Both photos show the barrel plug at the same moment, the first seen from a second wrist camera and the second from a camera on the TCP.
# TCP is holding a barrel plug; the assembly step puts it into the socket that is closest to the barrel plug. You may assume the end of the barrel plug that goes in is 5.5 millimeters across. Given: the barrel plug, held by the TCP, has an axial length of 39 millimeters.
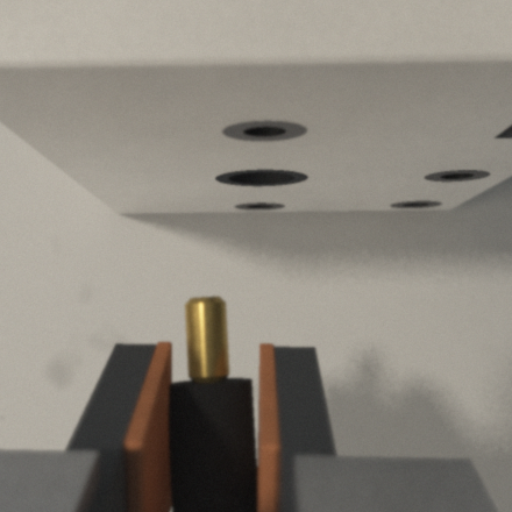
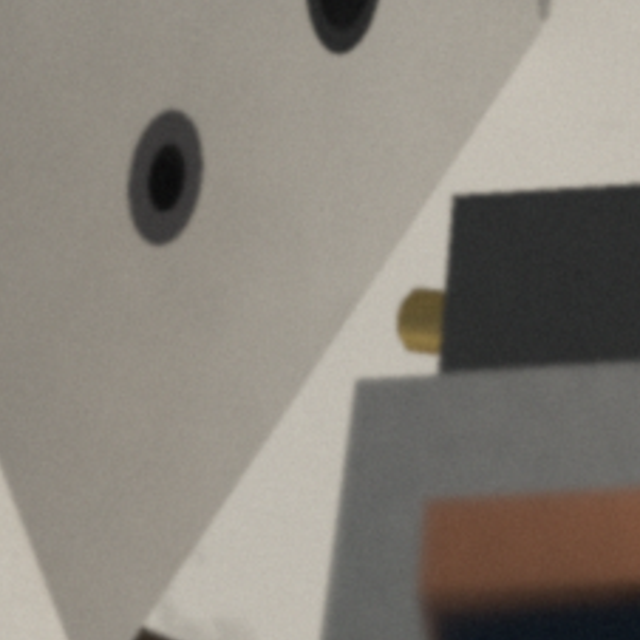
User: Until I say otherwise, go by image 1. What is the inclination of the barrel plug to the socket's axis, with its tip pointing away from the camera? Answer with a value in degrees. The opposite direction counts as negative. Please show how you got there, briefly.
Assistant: Tip at (205, 297)
20 mm back along its center line: (212, 452)
If it were straight, that would be at (205, 452)
The difference has a component of 0.0 px closer to the camera
At about 1.35 px/mm, that's 0.0 / 1.35 = 0.0 mm
Its rear end leans asin(0.0 / 20) = 0° that way
=> 0

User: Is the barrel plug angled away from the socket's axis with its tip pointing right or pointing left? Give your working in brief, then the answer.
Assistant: Tip at (205, 297)
20 mm back along its center line: (212, 452)
If it were straight, that would be at (205, 452)
The difference has a component of 7.2 px right
At about 7.75 px/mm, that's 7.2 / 7.75 = 0.9 mm
Its rear end leans asin(0.9 / 20) = 3° that way, so its tip points left
=> left

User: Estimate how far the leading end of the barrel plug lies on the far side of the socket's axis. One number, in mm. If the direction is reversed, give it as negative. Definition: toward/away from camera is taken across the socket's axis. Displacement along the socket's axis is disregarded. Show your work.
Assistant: Image 1: tip at (205, 297), socket at (264, 131)
Image 2: tip at (406, 318), socket at (166, 177)
Let g be the gap along the axis, d the offset away from image 1's camera, and s the offset to the right in image 1
s ≈ -8.3 mm
In image 1 it looks 21.5 mm out along the axis: 0.97 g + 0.24 d + 0.01 s = 21.5
In image 2 it looks 8.9 mm across the axis (down is positive): -0.62 d - 0.78 s = 8.9
Solving: g = 23.2 mm, d = -3.9 mm
=> -3.9
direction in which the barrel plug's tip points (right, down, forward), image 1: [-0.06, -0.99, 0.11]
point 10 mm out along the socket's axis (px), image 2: (269, 192)
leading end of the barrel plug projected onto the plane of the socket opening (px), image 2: (165, 280)
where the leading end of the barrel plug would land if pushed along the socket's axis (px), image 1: (204, 125)

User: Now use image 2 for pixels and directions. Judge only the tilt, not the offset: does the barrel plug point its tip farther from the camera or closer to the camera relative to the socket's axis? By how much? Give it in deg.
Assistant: 2° farther

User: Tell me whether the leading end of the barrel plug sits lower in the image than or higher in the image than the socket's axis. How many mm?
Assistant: 8.8 mm lower

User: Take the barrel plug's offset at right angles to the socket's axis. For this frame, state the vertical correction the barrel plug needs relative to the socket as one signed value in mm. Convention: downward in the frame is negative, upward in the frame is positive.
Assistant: +8.8 mm
